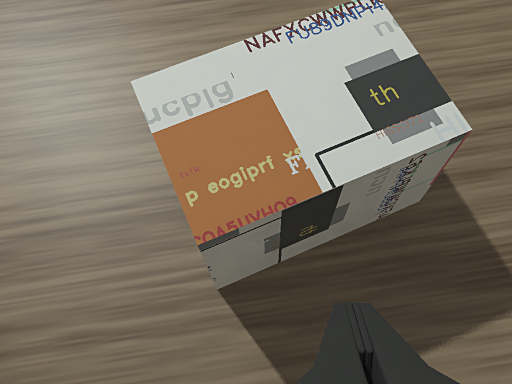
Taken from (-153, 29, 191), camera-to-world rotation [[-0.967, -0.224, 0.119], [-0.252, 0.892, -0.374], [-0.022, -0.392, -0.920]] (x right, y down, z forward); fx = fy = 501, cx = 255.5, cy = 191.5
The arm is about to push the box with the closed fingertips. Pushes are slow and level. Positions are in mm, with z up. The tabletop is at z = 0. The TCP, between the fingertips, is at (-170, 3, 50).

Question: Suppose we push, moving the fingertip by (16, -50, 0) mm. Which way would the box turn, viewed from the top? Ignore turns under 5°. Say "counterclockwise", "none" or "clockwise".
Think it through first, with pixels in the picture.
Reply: The push goes from (350, 322) to (329, 153).
In the picture, it goes mostly up.
The center of mass is at (292, 148). Projected to the push's height, it's at (295, 117).
The push's line passes right of the center of mass.
Pushing up, right of the center of mass, turns it counterclockwise.
Answer: counterclockwise

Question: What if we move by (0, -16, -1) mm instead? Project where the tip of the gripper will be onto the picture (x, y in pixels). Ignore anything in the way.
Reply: (359, 269)
